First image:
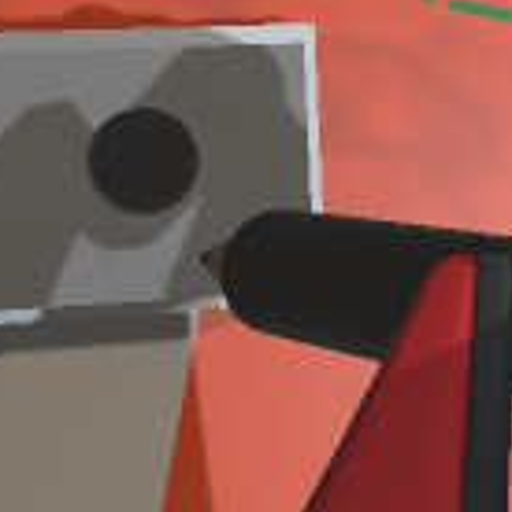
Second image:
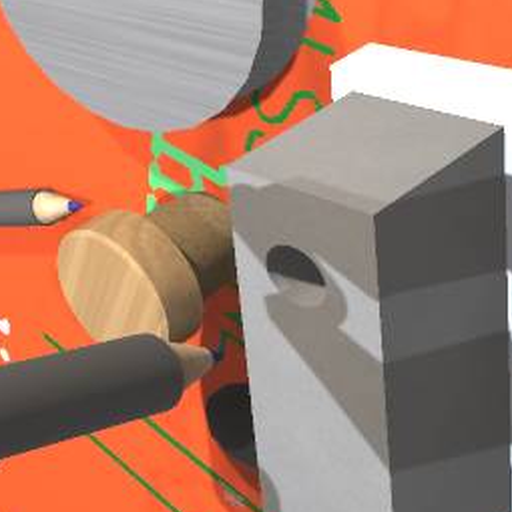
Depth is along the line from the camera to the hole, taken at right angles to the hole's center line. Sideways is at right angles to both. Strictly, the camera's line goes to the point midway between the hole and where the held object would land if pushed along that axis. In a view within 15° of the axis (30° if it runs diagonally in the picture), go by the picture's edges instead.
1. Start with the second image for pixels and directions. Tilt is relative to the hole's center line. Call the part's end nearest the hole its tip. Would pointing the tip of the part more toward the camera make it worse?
No
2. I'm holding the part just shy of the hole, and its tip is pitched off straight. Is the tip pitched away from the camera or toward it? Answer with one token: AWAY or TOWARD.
AWAY
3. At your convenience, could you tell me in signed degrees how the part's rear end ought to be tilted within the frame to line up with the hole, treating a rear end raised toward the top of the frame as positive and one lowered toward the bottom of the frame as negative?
-12°
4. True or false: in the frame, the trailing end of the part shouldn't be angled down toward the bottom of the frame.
False
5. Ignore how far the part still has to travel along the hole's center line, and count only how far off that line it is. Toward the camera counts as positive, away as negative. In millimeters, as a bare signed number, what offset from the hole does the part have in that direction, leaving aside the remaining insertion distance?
9
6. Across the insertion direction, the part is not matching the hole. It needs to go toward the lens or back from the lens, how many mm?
Back from the lens, 9 mm.
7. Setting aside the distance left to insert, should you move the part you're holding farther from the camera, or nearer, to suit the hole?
Farther
